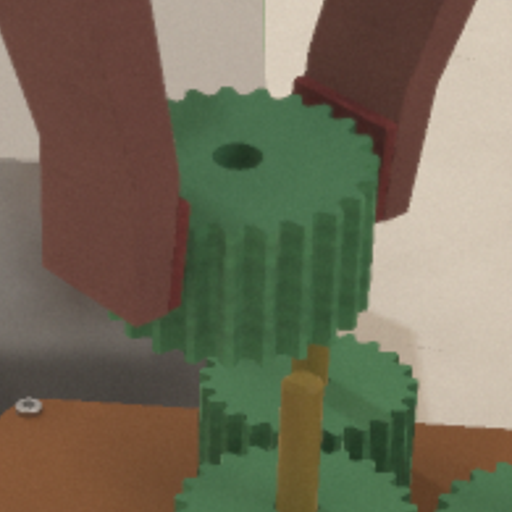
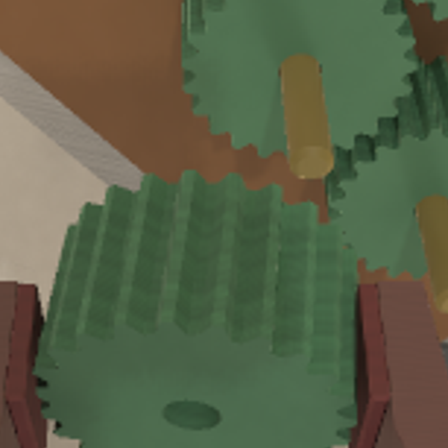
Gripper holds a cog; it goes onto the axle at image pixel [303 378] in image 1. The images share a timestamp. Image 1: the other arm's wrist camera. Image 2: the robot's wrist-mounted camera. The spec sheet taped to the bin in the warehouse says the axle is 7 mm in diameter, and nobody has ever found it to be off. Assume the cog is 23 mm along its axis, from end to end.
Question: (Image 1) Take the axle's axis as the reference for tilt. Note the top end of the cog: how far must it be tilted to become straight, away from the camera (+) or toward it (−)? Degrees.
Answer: 7.9°
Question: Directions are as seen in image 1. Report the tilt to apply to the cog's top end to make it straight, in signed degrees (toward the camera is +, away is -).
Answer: -7.9°
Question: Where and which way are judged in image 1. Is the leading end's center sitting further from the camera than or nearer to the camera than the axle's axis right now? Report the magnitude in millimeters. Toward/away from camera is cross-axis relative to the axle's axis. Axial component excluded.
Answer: 11.4 mm nearer
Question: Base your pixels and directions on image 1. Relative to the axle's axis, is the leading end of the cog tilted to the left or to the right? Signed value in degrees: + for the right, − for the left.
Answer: +0.5
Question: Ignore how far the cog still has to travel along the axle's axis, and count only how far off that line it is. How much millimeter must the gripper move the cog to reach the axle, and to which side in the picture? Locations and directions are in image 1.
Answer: 11.2 mm to the right
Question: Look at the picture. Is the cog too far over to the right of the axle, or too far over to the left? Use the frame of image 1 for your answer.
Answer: left
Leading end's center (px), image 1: (235, 287)
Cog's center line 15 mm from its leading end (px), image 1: (237, 203)
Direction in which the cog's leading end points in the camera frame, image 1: [-0.05, 0.79, 0.61]
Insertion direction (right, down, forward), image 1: [-0.06, 0.86, 0.50]
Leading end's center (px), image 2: (209, 271)
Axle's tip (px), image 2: (312, 167)
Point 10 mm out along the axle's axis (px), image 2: (317, 213)
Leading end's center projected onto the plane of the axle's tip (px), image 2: (208, 166)
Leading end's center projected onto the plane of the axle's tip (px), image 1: (231, 410)
